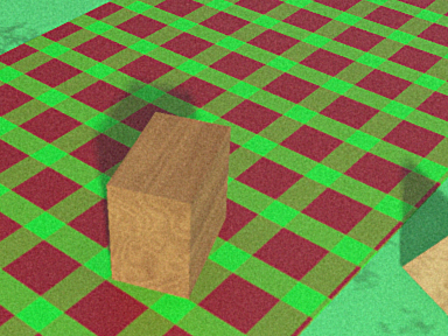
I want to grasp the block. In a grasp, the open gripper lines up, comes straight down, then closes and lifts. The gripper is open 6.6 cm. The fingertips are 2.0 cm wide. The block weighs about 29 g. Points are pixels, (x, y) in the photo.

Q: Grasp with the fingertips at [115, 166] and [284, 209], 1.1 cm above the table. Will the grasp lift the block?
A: Yes
